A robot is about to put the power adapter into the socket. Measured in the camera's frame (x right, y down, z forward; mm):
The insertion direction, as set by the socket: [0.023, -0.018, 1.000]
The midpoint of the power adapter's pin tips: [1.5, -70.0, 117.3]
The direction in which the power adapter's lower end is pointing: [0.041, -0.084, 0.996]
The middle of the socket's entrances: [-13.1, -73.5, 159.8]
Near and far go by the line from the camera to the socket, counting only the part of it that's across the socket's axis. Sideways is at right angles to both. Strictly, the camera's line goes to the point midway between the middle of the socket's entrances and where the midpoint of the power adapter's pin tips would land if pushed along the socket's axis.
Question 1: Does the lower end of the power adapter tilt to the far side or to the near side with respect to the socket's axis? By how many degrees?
4° to the far side
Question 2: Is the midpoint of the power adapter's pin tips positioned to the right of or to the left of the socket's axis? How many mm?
15 mm right
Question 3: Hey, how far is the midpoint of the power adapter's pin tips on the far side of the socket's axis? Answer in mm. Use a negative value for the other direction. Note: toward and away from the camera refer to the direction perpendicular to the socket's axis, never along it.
-5
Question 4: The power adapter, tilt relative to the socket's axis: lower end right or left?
right
